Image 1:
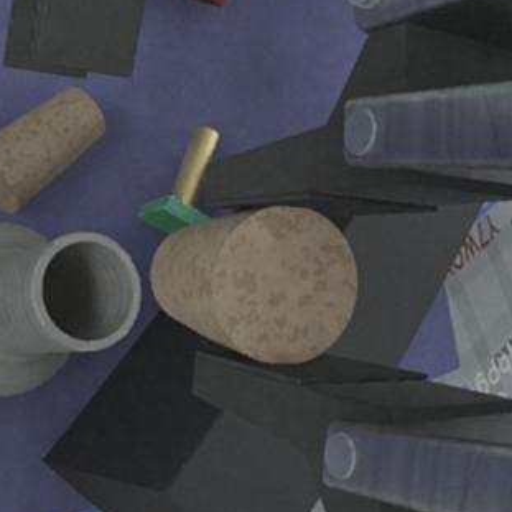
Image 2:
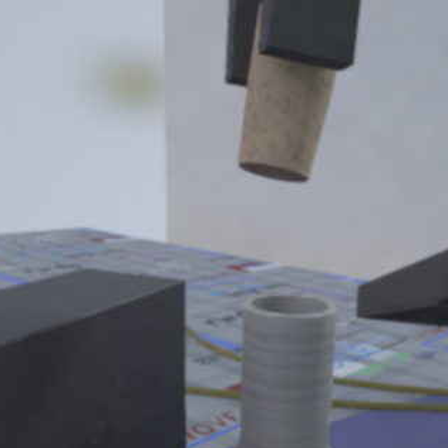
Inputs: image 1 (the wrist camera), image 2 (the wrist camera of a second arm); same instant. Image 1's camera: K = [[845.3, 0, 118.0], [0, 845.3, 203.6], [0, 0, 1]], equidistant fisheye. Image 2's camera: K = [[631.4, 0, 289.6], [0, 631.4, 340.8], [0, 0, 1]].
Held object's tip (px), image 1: (198, 274)
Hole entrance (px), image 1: (88, 290)
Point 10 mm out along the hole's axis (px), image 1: (110, 286)
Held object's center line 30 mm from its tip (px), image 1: (269, 283)
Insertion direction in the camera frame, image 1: [-0.44, 0.18, 0.88]
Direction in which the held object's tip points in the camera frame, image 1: [-0.23, 0.04, 0.97]
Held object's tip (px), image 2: (273, 172)
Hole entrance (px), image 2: (290, 304)
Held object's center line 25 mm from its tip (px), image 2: (294, 65)
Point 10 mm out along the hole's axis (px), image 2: (292, 265)
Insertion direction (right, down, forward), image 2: [-0.04, 0.96, 0.29]
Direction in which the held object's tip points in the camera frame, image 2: [-0.19, 0.98, 0.07]
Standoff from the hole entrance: 31.9 mm
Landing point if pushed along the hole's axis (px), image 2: (268, 305)
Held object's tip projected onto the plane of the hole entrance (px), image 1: (115, 291)
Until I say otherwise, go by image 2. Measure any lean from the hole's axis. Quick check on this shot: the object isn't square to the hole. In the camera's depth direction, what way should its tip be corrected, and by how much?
Away from the camera, 13°
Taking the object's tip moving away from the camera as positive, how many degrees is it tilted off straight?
-13°
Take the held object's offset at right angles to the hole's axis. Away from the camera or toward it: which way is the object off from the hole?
toward
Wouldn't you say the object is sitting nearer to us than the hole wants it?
Yes
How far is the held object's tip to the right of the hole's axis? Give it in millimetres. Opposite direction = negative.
-5.4
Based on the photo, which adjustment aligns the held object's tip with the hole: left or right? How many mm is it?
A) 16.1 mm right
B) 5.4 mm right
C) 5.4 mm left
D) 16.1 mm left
B
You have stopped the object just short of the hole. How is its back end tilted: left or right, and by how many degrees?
Right, 9°
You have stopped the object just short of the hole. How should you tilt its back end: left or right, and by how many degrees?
Left, 9°
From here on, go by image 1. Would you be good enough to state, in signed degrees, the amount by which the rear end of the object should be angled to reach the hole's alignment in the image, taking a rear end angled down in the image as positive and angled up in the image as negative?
-6°
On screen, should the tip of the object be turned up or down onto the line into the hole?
down
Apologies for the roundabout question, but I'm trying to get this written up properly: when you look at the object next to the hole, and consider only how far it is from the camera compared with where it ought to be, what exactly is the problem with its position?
It's too far from the camera
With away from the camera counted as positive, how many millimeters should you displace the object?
-5.7 mm
